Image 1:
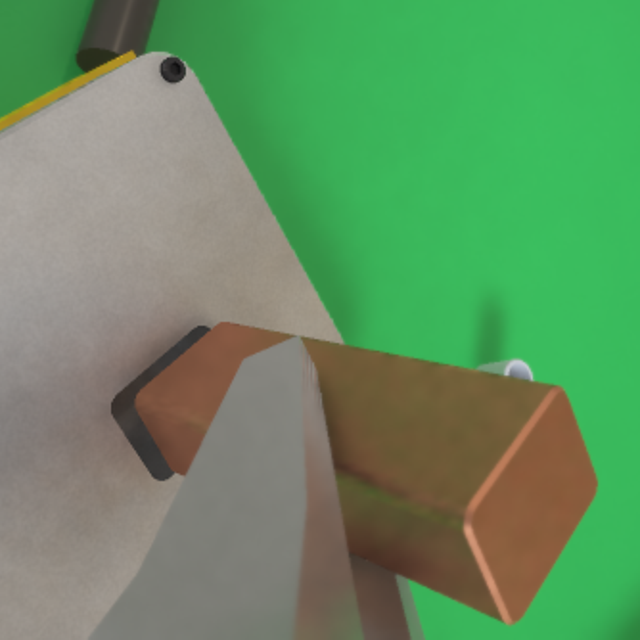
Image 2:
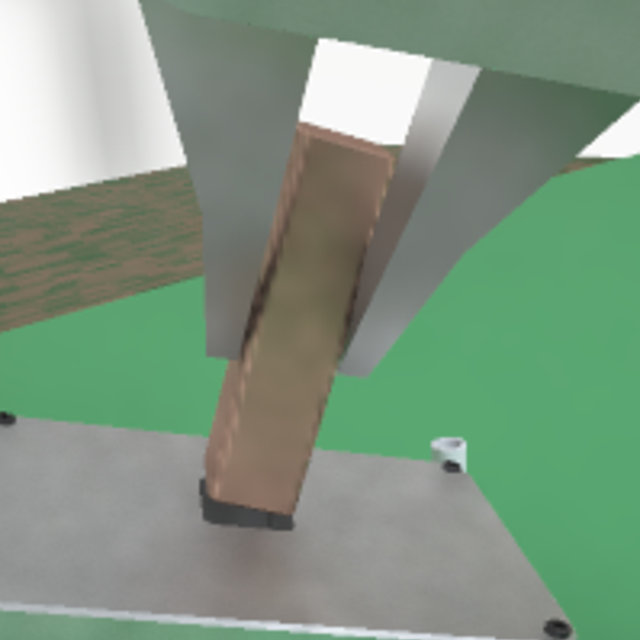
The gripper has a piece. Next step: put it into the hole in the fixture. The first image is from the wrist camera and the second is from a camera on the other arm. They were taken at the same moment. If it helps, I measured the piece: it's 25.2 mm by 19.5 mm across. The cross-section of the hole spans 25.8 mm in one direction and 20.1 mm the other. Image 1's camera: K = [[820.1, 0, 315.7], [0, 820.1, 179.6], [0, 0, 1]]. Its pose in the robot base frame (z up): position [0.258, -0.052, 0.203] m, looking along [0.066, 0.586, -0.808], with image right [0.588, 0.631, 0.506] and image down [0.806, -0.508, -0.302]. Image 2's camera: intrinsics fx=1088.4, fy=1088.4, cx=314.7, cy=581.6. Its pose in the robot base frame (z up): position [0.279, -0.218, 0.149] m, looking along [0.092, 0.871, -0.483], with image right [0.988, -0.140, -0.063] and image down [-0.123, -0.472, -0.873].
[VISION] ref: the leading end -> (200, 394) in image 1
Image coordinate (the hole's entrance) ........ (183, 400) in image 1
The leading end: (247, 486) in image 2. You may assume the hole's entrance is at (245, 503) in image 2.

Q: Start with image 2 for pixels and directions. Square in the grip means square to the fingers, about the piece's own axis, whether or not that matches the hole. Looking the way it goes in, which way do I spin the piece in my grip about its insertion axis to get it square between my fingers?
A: Clockwise

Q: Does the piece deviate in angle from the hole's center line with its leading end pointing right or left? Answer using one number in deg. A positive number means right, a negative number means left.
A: -6

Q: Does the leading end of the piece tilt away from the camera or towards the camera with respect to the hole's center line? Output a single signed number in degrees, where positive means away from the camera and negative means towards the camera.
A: -1

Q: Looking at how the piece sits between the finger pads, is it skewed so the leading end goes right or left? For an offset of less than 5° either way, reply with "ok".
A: Left

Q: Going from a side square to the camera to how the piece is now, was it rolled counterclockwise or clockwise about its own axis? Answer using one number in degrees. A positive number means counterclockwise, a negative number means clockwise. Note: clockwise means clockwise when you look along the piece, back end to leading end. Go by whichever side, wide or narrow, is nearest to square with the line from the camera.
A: 10

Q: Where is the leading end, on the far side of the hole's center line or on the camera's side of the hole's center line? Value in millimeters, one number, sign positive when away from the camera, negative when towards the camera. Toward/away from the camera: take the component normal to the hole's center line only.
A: 3

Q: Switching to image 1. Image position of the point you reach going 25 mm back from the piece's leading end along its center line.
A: (283, 420)

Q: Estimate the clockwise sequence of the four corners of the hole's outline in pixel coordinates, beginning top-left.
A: (104, 404), (204, 319), (252, 397), (159, 488)

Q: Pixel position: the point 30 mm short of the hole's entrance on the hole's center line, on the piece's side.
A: (272, 418)

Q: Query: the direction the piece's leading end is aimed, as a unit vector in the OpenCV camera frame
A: [-0.67, 0.01, 0.74]

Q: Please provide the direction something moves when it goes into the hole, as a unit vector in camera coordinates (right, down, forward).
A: [-0.63, 0.11, 0.77]

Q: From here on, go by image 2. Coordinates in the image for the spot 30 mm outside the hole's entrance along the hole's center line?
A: (264, 373)

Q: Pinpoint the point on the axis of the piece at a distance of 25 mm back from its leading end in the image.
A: (276, 382)

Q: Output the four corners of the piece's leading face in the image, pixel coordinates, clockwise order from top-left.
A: (205, 458), (281, 474), (292, 517), (210, 500)

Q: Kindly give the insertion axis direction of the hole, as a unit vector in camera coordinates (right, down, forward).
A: [-0.17, 0.88, 0.45]

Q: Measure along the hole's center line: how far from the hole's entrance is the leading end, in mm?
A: 3 mm

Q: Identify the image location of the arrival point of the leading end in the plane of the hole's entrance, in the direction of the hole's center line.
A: (245, 498)

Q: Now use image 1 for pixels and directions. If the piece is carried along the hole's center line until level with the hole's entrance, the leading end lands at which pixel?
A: (193, 393)

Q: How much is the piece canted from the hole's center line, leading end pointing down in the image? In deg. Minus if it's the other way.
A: -4

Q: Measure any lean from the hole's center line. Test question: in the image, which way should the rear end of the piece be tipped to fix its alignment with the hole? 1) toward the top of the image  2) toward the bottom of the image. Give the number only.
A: 1

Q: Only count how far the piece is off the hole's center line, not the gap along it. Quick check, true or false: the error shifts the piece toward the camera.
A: False
